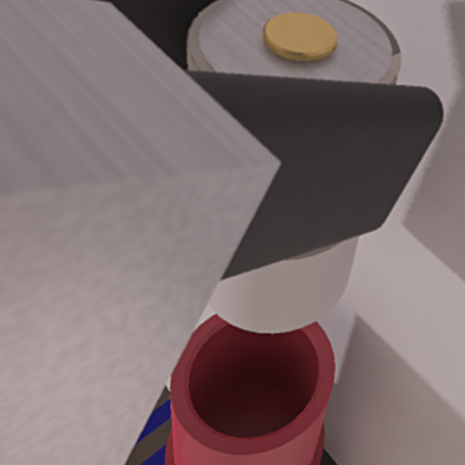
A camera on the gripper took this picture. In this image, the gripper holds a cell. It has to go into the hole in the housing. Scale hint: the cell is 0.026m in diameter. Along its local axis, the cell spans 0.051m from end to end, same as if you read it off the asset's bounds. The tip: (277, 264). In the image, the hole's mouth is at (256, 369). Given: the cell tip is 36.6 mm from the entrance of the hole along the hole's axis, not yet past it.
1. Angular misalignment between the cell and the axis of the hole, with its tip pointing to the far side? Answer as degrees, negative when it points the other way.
2.3
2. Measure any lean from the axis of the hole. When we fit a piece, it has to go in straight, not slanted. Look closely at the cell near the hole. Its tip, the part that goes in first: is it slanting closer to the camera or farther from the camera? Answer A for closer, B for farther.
B
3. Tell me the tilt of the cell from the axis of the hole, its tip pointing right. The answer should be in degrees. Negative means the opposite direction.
0.9
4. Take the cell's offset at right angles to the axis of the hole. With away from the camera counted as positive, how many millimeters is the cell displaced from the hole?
0.7 mm
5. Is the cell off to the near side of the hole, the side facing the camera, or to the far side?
far
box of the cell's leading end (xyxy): [199, 207, 350, 334]
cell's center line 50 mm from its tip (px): (300, 40)
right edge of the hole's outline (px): (319, 369)
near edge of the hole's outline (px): (248, 436)
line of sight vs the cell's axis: 33.0°
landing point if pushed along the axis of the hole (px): (264, 366)
